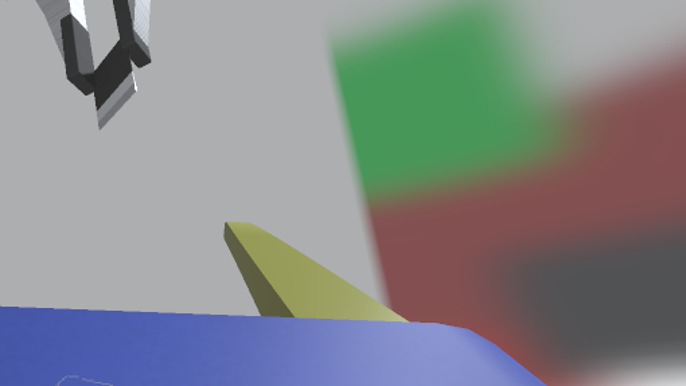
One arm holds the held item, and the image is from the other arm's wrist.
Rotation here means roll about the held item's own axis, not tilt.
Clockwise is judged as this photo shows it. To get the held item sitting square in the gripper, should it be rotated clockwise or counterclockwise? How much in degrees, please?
Clockwise, 26°
